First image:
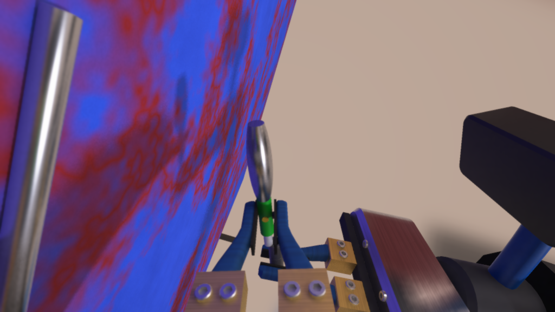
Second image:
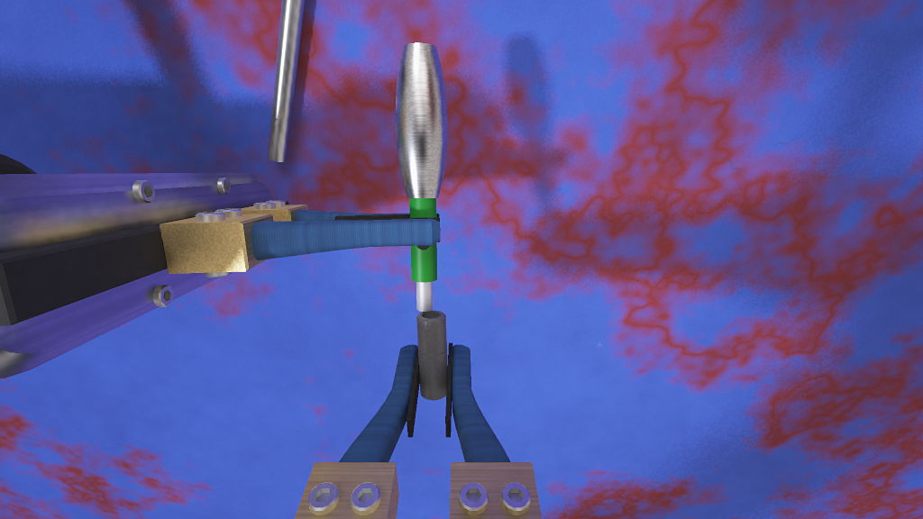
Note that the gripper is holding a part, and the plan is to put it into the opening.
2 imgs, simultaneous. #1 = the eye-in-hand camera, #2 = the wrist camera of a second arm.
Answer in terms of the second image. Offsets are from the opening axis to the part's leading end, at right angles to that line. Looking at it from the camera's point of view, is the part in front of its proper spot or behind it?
behind
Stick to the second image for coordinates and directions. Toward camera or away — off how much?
4 mm away from the camera.
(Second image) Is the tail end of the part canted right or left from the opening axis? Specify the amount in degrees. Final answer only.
right, 1.5°
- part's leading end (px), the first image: [268, 243]
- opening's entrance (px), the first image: [275, 241]
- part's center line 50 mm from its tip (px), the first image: [260, 163]
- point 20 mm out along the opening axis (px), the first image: [273, 213]
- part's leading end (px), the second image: [425, 309]
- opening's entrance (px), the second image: [431, 315]
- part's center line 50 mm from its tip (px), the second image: [421, 126]
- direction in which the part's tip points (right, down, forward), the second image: [0.00, 0.98, 0.19]
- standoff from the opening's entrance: 0 mm
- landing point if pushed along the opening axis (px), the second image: [425, 310]
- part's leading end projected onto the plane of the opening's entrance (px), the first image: [268, 244]
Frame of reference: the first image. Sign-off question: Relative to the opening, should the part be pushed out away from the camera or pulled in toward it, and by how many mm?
Out away from the camera, 2 mm
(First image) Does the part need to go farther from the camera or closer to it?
Farther from the camera, by 2 mm.
